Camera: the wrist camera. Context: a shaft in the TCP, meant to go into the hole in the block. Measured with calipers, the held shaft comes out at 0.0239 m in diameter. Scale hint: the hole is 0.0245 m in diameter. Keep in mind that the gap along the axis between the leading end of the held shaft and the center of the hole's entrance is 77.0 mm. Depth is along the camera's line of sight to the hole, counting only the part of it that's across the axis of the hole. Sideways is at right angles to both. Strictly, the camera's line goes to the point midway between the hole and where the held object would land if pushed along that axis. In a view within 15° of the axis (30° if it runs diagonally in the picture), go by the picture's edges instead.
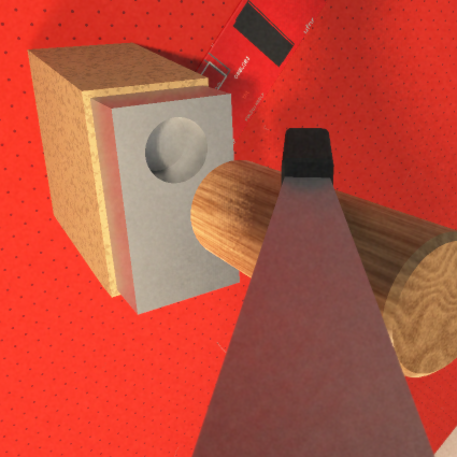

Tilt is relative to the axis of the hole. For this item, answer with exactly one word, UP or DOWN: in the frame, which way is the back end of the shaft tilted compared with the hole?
UP
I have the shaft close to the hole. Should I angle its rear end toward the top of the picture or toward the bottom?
Bottom
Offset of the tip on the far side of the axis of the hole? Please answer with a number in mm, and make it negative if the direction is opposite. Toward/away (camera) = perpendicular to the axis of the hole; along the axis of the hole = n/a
-19.2
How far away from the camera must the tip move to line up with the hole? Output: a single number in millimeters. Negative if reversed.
19.2
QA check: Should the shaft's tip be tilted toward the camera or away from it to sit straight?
The tip should be tilted 2.0° toward the camera.
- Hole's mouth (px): [177, 150]
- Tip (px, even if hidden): [234, 208]
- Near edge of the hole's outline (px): [149, 134]
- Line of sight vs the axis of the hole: 27.3 degrees
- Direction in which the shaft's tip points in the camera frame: [-0.57, -0.26, 0.78]
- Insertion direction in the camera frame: [-0.56, -0.32, 0.76]
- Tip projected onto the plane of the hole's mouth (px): [123, 141]
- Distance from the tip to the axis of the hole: 20.2 mm
